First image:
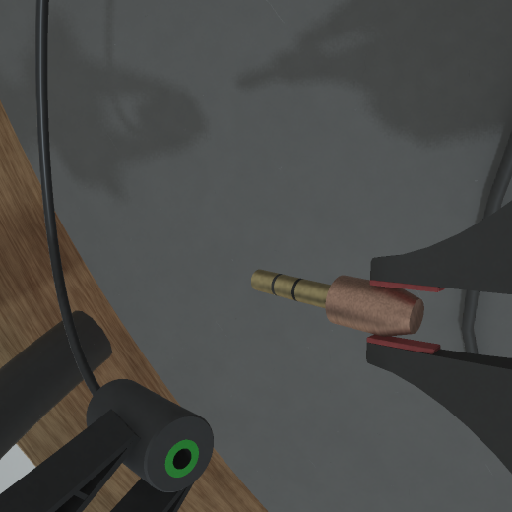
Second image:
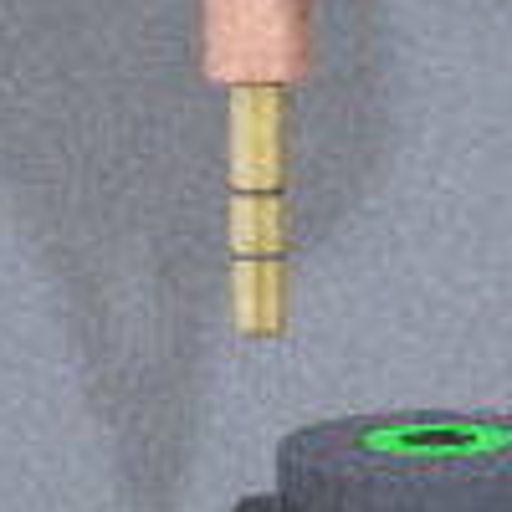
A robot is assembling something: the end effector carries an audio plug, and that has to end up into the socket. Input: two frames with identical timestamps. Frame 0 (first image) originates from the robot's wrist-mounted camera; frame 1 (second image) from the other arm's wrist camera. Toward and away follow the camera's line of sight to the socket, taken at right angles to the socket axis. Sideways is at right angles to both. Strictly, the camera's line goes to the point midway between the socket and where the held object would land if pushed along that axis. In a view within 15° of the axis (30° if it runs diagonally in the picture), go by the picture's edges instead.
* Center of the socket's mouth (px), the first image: (182, 458)
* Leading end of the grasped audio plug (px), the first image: (256, 279)
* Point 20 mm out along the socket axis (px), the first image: (232, 488)
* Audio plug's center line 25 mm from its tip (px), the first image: (324, 295)
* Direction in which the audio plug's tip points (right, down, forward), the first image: [-0.74, -0.08, 0.67]
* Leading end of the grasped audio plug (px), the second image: (259, 333)
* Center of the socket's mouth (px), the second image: (437, 438)
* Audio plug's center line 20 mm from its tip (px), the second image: (257, 163)
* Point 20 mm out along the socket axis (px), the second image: (431, 201)
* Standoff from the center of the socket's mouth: 2 mm
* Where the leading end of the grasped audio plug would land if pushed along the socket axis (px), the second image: (259, 348)
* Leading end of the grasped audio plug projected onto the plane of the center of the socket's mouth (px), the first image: (252, 278)

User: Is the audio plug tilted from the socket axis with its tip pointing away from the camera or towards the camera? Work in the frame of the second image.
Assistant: Away

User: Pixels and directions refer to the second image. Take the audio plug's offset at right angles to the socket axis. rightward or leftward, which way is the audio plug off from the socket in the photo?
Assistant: leftward

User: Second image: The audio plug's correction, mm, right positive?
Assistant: 17 mm

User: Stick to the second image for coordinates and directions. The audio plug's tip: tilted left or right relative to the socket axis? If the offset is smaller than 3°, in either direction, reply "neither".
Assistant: neither

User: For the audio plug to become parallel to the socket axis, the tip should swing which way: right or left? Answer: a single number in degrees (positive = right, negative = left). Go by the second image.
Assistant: 1

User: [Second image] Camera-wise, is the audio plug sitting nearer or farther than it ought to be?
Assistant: farther

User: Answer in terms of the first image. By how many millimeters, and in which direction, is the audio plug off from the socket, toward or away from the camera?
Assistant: 1 mm away from the camera

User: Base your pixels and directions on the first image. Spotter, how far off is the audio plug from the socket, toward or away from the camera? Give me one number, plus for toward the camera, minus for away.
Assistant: -1 mm
